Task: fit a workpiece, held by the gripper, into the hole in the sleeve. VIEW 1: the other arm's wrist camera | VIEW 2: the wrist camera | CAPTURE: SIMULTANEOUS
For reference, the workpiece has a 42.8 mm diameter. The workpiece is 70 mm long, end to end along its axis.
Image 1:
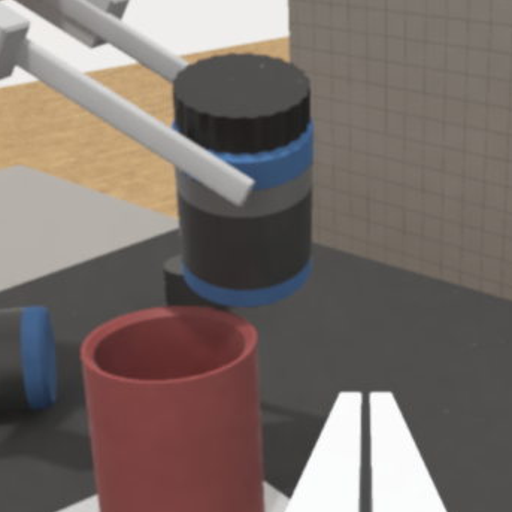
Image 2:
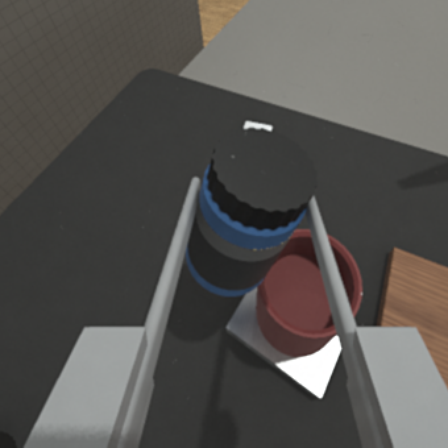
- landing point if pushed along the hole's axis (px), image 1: (248, 292)
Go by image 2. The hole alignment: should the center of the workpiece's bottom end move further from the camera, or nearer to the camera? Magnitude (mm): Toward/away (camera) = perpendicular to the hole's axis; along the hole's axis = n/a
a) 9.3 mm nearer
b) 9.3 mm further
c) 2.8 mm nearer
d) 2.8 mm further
c
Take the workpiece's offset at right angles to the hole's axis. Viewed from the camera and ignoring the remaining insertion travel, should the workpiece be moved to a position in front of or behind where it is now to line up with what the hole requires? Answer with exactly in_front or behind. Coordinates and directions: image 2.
in_front
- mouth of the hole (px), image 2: (309, 278)
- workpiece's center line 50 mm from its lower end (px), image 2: (252, 196)
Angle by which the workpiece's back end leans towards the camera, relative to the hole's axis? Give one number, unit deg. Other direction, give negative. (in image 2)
-9
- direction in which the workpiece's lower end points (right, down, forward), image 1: [-0.05, 0.80, 0.60]
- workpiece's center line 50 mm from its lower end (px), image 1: (243, 142)
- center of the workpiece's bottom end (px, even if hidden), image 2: (227, 254)
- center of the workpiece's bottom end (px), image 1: (247, 270)
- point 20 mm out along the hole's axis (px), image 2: (314, 264)
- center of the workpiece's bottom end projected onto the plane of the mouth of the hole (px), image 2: (228, 260)
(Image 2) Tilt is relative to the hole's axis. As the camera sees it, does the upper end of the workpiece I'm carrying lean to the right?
Yes
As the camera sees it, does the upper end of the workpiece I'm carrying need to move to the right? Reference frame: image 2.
No
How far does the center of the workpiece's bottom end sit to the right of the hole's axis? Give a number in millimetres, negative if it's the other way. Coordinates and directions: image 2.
-42.2
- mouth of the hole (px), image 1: (170, 341)
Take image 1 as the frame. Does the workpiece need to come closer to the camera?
Yes.
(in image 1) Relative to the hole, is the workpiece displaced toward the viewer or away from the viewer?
Away from the viewer
